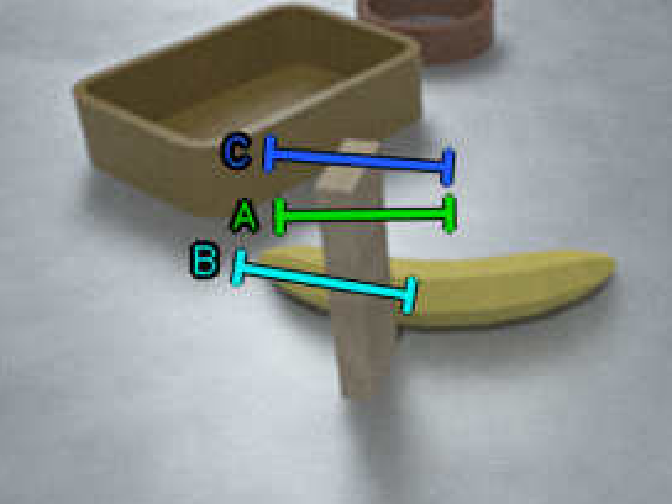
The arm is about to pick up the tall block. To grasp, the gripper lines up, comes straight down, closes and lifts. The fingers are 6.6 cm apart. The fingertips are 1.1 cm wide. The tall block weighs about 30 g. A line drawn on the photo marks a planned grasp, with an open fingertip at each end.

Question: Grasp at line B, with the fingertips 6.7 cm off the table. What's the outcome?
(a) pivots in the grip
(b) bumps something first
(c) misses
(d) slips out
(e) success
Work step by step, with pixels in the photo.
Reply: Open fingertips: (238, 267) and (409, 295)
Way in: clear.
Between the pads: nothing. They close 0.6 cm to the side of it.
Answer: c
